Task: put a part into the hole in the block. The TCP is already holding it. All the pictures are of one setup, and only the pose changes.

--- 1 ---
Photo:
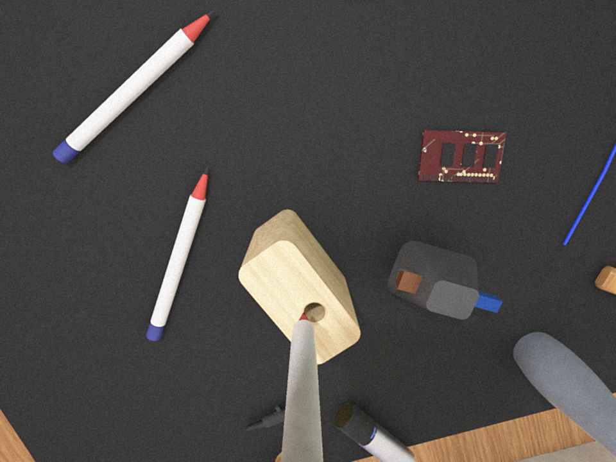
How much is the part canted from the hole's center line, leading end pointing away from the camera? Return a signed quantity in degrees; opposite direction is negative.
+8.2
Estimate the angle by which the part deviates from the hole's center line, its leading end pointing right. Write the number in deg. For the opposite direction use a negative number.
+0.5
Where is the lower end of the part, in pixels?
(303, 313)
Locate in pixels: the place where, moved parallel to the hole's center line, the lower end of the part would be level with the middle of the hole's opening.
(303, 304)
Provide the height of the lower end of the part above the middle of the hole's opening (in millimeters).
10.1 mm

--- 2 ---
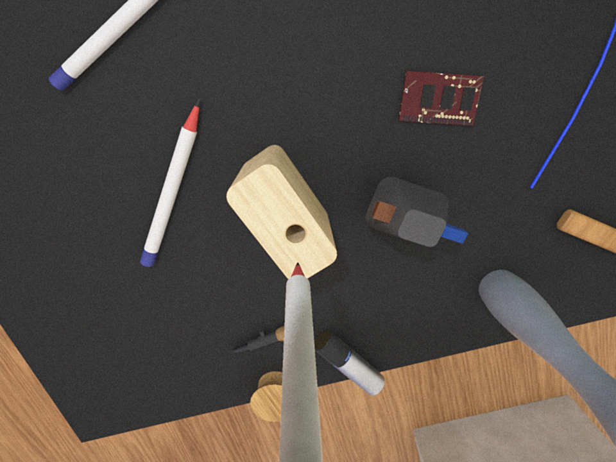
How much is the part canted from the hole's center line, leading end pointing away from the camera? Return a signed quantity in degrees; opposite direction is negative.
0.0
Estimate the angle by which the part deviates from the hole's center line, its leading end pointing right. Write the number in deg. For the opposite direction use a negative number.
0.0
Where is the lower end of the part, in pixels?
(297, 263)
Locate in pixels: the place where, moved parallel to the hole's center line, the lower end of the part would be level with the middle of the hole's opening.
(297, 232)
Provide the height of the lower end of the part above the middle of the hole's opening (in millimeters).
40.4 mm

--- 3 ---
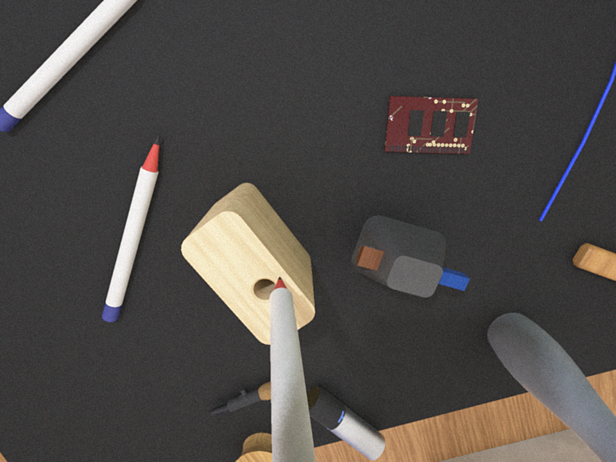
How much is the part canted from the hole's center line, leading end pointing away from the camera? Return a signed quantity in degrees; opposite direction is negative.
+1.3
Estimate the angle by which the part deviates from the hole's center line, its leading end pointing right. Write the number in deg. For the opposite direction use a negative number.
-4.4
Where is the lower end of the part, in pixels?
(279, 277)
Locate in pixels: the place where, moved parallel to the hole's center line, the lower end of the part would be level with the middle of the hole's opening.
(279, 277)
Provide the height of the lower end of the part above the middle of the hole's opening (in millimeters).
0.2 mm

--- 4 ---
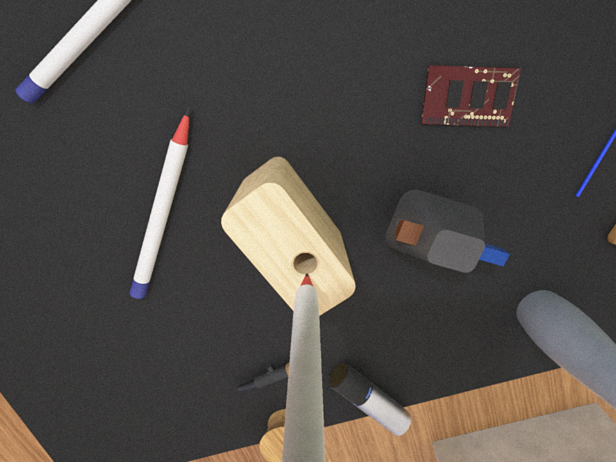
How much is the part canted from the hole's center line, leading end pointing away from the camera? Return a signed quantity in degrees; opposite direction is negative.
+2.3
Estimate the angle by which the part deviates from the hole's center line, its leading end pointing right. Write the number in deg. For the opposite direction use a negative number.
+1.5
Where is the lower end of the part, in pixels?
(307, 274)
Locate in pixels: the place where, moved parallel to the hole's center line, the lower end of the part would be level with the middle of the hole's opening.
(306, 273)
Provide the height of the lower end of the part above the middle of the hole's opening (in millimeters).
0.5 mm
